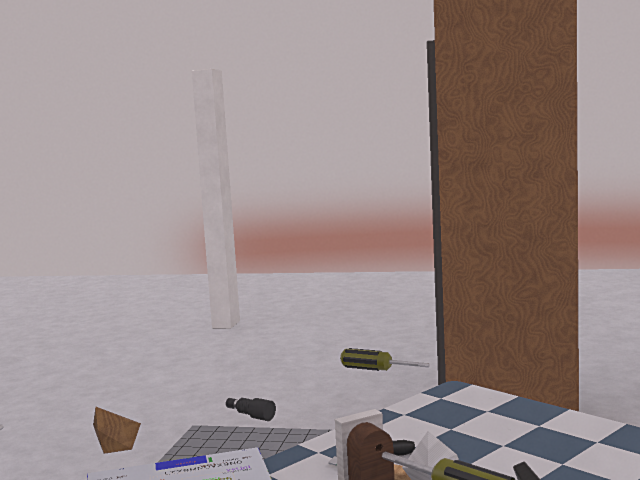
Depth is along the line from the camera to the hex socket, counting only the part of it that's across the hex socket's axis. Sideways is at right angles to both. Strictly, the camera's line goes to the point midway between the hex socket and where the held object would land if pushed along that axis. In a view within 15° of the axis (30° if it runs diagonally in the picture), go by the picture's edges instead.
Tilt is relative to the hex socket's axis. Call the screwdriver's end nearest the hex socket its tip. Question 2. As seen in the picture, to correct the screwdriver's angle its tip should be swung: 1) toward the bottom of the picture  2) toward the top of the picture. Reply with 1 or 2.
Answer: 2
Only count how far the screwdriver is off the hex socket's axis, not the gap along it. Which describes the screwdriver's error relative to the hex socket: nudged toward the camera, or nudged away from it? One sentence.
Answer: It's nudged away from the camera.
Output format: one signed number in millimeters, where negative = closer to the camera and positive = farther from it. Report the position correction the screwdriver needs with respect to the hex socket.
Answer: -2
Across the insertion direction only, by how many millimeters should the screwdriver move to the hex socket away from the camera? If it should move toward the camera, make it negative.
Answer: -2 mm
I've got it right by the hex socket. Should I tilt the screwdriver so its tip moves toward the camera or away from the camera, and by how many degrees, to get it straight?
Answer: Tip away from the camera, 10.5°
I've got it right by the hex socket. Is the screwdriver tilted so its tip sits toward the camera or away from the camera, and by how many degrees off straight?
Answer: Tip toward the camera, 10.5°
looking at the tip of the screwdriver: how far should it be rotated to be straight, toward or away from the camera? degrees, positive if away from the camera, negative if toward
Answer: +10.5°
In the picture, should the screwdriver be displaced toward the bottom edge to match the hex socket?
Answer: No
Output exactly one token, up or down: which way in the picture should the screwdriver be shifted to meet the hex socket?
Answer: up
